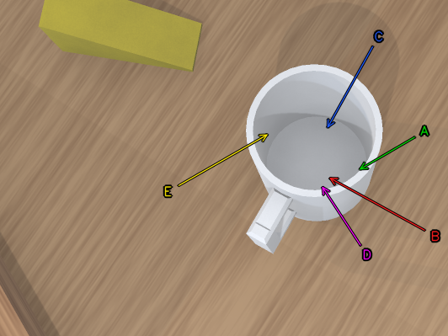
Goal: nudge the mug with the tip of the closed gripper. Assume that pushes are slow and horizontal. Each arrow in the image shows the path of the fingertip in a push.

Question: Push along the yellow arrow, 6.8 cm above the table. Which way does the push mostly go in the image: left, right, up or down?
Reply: right

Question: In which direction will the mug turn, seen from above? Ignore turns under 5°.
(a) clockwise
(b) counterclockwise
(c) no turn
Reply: a
